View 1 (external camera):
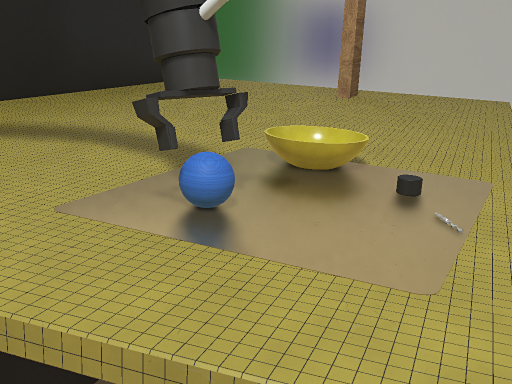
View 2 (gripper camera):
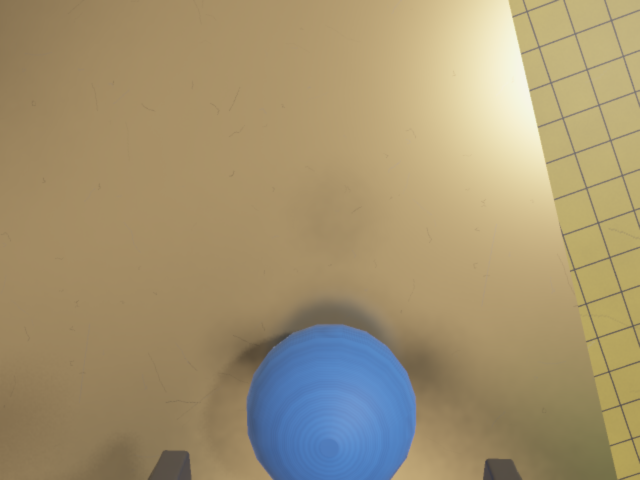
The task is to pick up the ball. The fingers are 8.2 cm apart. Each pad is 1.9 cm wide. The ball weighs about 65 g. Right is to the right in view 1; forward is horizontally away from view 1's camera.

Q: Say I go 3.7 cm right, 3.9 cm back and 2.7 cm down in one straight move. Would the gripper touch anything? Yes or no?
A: No
